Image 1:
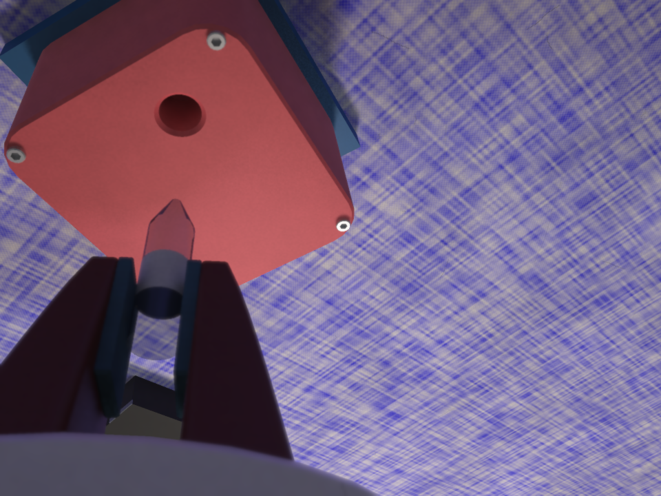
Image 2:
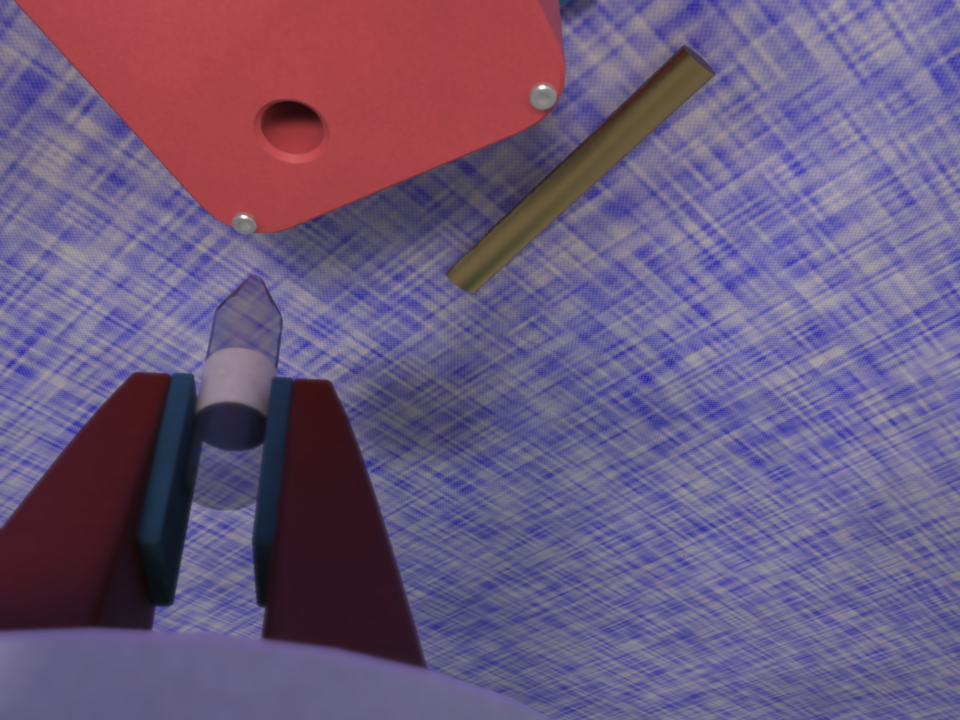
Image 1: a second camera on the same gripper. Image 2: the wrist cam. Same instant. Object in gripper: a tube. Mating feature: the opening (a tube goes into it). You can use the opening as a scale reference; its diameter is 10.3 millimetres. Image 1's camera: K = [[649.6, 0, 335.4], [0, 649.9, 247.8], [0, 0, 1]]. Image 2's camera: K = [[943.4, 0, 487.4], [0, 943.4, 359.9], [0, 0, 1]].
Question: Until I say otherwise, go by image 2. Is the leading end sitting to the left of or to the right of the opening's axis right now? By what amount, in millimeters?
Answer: 0 mm

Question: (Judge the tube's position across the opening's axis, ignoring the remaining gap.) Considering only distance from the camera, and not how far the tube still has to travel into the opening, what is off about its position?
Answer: It is too far from the camera

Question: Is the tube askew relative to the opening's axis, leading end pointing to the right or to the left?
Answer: Left

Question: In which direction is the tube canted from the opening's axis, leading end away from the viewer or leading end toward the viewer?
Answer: Away

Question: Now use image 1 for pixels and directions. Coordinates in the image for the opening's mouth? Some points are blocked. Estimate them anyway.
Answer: (180, 115)

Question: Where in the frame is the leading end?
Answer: (176, 202)

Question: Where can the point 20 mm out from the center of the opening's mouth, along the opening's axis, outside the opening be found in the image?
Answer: (177, 163)

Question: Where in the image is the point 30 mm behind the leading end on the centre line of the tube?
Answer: (158, 318)

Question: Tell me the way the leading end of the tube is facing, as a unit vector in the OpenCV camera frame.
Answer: [-0.07, -0.71, 0.70]

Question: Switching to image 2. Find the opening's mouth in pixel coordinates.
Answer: (291, 132)

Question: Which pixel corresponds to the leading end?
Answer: (254, 281)

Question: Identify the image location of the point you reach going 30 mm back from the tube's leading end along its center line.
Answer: (228, 449)

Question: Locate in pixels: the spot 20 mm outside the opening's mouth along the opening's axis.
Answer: (273, 209)

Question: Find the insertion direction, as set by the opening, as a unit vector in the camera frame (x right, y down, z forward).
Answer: [0.00, -0.74, 0.67]

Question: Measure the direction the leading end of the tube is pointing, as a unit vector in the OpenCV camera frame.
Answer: [-0.07, -0.71, 0.70]

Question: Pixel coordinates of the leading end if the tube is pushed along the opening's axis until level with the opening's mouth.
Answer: (290, 135)

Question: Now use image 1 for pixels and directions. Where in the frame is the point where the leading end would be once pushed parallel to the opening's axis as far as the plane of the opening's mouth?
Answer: (181, 113)

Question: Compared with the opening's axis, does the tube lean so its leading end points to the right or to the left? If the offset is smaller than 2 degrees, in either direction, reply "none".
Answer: Right

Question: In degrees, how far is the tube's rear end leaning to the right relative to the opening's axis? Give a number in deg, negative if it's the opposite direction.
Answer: -3
